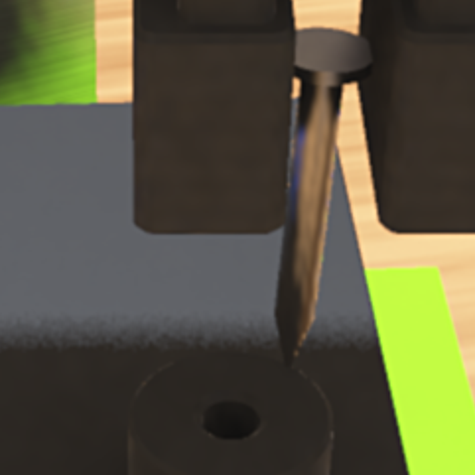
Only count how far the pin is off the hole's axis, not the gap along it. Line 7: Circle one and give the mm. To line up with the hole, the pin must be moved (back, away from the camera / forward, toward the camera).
Forward, toward the camera, 5.9 mm
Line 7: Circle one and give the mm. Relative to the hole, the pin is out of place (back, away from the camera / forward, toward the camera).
Back, away from the camera, 5.9 mm
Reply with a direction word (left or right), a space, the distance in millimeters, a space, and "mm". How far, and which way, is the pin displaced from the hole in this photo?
right 4.1 mm
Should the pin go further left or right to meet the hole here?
left
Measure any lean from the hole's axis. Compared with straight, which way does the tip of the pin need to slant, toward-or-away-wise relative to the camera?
Away from the camera
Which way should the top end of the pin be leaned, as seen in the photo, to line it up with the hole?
Left
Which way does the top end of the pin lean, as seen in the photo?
Right
